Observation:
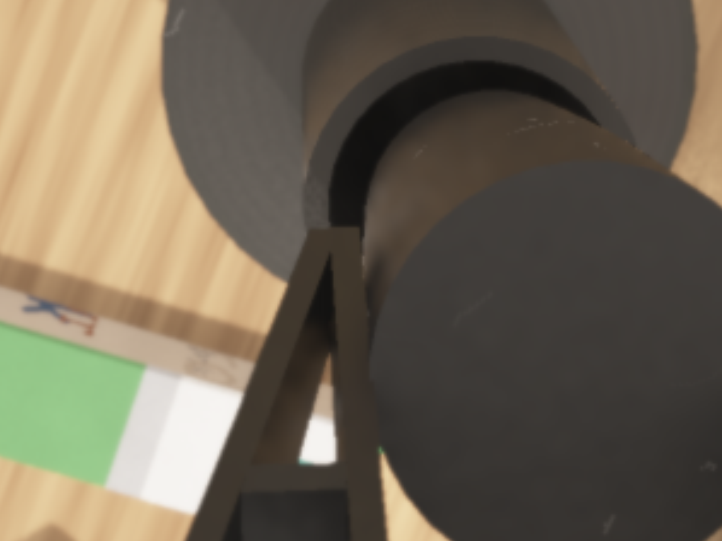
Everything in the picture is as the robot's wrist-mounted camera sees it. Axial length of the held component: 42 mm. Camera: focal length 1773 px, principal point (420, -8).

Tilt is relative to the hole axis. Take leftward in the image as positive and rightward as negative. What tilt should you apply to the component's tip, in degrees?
-3°

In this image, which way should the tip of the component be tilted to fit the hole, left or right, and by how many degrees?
Right, 3 degrees

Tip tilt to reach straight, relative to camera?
5° toward the camera.

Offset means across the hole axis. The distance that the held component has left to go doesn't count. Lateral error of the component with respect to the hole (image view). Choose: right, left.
Right
